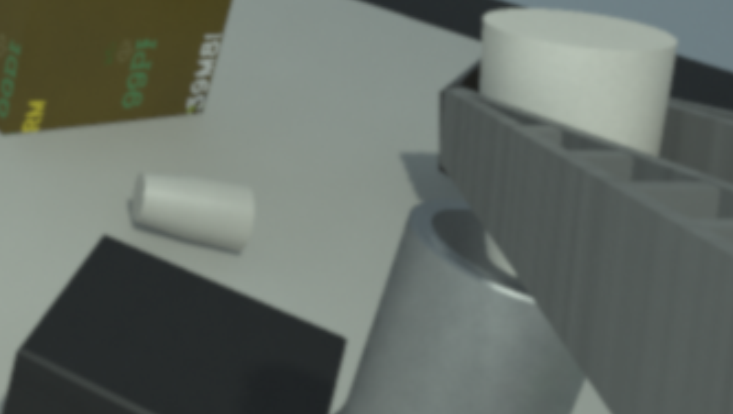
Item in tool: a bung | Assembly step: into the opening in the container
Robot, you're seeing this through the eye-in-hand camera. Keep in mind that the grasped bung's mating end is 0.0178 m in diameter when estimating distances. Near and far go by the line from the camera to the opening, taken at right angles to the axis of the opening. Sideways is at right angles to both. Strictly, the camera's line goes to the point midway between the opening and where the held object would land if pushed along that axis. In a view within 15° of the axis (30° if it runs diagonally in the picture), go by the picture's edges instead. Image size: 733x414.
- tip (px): (552, 264)
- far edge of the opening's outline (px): (520, 224)
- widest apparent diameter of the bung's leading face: 138 px
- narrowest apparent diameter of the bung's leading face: 44 px
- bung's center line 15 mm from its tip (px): (564, 147)
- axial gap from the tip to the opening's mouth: 3 mm
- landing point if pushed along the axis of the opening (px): (545, 282)
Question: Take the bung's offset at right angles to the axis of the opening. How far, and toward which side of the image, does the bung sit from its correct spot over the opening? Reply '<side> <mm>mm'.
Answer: right 5mm
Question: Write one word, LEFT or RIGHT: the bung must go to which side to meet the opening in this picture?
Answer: LEFT
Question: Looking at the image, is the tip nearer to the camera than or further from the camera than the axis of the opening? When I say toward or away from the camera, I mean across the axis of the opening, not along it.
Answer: nearer
